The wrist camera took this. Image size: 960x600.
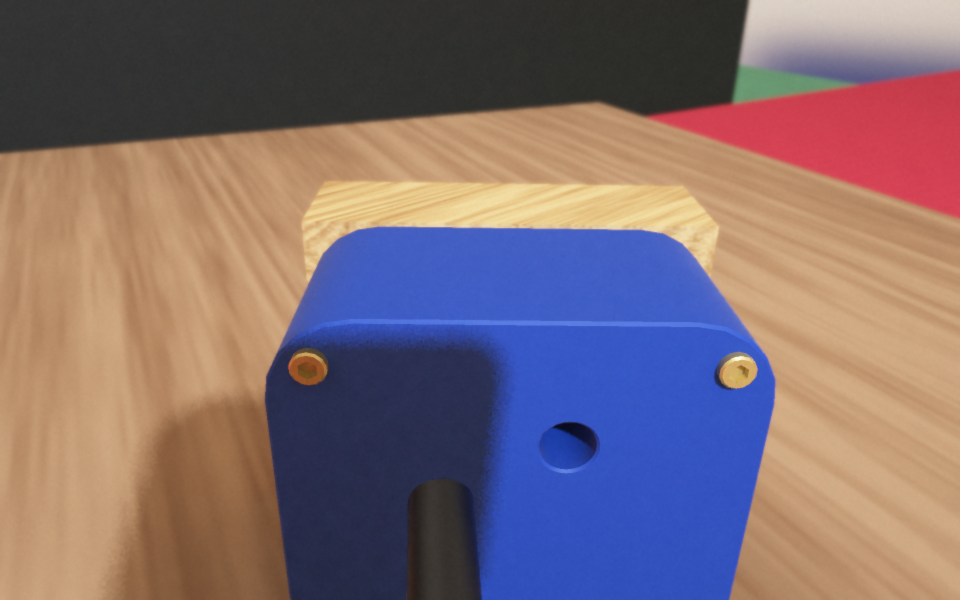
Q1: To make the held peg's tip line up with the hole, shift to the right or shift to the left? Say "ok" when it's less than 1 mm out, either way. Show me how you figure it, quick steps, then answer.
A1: Tip at (440, 495), hole at (568, 447)
Gap along the axis ≈ 12.2 mm
Pushed straight in, it lands at (443, 423)
Its miss has a component of 122.1 px to the left
Scale that way ≈ 8.62 px/mm
Offset = 122.1 / 8.62 = 14.2 mm
=> Right
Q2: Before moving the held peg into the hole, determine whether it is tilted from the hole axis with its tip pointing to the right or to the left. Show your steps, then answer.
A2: Tip at (440, 495)
10 mm back along its center line: (443, 581)
If it were straight, that would be at (437, 571)
The difference has a component of 5.1 px to the right
At about 11.31 px/mm, that's 5.1 / 11.31 = 0.5 mm
Its rear end leans asin(0.5 / 10) = 3° that way, so its tip points to the left
=> Left
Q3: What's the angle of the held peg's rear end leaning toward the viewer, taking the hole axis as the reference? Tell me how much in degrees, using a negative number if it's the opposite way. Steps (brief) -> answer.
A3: If it were straight, the held peg would be seen about 41° from end-on
It's seen about 48° from end-on
Its rear end leans 48 - 41 = 7° away from the viewer, so its tip points toward the viewer
=> -7
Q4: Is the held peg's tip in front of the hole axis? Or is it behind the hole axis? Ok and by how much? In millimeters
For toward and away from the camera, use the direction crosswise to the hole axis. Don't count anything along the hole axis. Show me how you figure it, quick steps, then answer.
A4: Tip at (440, 495), hole at (568, 447)
Gap along the axis ≈ 12.2 mm
Pushed straight in, it lands at (443, 423)
Its miss has a component of 34.1 px toward the viewer
Scale that way ≈ 7.06 px/mm
Offset = 34.1 / 7.06 = 4.8 mm
=> In front, 4.8 mm
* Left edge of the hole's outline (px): (539, 450)
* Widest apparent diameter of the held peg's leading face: 47 px
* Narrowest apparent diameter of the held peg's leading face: 32 px
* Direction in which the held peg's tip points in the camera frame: [-0.07, -0.55, 0.83]
